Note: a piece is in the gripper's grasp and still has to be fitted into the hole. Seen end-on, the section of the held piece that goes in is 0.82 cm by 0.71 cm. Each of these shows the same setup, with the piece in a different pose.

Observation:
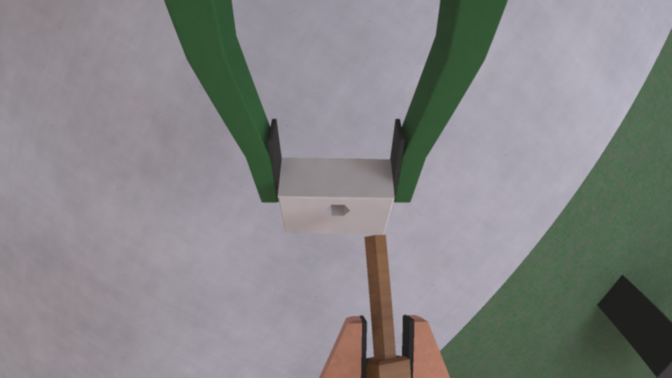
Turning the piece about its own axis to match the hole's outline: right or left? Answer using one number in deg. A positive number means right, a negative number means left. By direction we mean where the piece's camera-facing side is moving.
-22
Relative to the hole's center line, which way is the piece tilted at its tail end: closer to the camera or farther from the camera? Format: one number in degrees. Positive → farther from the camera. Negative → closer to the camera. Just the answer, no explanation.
18
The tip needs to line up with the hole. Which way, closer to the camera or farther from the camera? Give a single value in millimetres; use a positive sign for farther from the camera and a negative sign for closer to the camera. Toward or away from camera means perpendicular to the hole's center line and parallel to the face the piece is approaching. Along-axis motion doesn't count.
1.3
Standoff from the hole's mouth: 11.4 mm

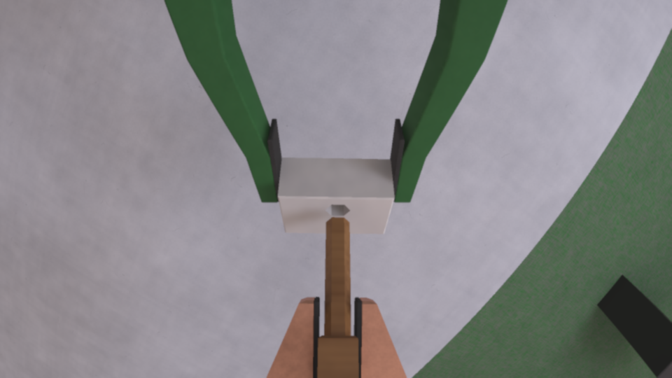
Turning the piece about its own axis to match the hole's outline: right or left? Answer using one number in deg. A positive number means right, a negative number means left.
0
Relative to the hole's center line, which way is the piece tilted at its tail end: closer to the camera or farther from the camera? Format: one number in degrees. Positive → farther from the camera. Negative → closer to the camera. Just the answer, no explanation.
0
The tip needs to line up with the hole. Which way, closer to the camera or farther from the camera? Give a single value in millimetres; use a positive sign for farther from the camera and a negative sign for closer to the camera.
0.0
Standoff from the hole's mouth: 4.8 mm

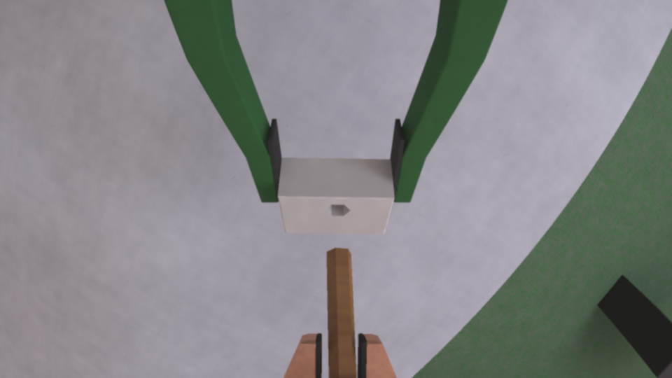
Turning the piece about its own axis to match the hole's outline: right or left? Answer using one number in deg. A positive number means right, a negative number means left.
-13
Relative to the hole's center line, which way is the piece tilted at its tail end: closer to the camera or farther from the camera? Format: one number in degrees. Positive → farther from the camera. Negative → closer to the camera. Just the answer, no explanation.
0
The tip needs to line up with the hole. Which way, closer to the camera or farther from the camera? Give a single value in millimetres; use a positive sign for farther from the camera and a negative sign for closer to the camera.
3.7
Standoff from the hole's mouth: 18.0 mm

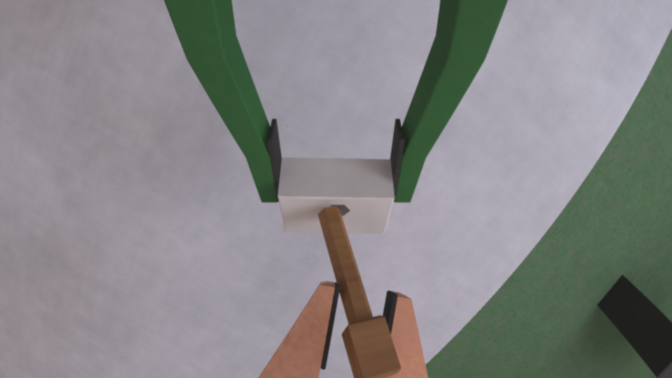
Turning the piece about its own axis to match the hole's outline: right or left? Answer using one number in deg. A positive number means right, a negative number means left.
-8
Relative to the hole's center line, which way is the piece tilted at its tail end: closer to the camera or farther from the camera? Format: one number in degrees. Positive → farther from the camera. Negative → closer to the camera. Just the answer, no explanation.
1
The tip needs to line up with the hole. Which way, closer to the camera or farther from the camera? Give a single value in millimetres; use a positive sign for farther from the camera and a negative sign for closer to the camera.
0.6
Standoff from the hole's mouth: 1.2 mm

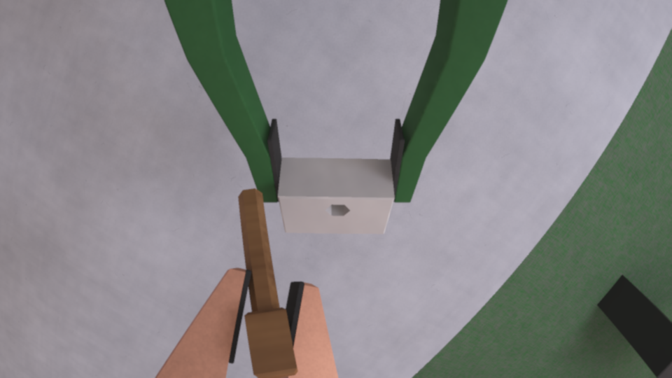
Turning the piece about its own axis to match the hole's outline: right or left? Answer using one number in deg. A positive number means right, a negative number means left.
-3
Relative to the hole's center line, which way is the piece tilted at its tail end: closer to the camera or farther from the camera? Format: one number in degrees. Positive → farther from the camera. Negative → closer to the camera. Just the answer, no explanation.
0
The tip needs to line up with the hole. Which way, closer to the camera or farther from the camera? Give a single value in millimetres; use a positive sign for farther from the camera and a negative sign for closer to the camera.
7.5
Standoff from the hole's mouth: 1.1 mm

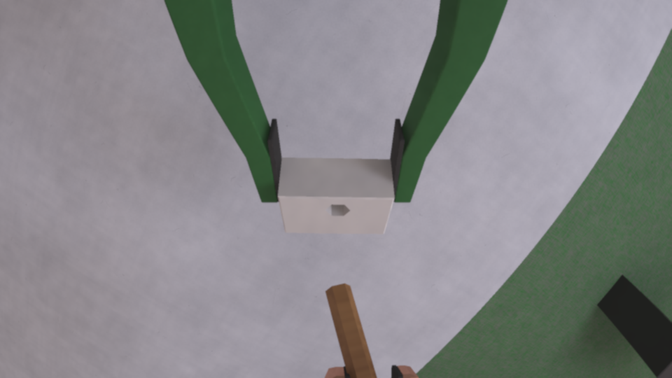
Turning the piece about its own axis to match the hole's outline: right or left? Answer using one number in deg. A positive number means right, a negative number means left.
-1
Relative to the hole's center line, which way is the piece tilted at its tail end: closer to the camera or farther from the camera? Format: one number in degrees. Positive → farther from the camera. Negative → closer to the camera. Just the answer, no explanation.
0
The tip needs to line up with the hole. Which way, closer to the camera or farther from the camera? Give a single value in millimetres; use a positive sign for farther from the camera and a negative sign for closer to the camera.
-0.1
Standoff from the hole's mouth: 28.8 mm

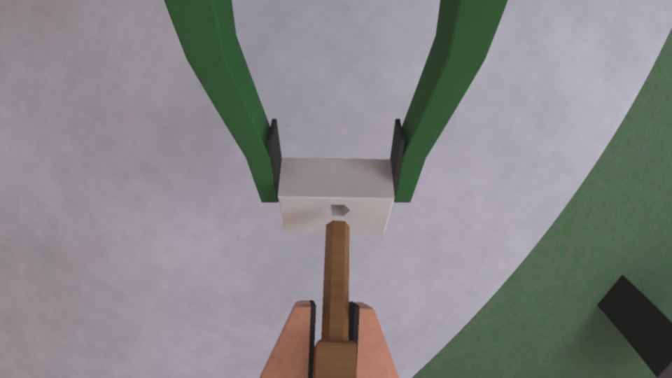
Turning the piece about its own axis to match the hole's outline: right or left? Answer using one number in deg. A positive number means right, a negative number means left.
-6
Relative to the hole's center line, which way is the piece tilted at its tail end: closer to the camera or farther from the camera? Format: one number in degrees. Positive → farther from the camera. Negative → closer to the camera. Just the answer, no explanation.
0
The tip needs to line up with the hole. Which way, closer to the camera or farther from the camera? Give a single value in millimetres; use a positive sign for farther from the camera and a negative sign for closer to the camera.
0.2
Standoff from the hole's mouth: 6.2 mm

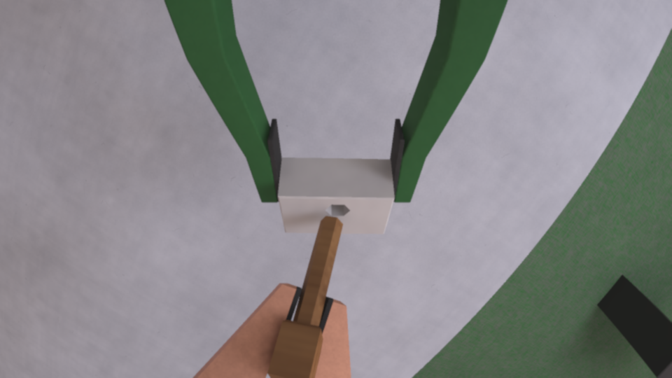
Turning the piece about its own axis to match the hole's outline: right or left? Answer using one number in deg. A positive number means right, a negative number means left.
4
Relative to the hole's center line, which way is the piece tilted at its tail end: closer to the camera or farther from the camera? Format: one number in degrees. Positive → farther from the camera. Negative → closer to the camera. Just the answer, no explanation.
-7
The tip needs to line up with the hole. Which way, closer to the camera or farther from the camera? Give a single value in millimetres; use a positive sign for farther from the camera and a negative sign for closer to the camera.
-3.4
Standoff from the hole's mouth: 3.0 mm
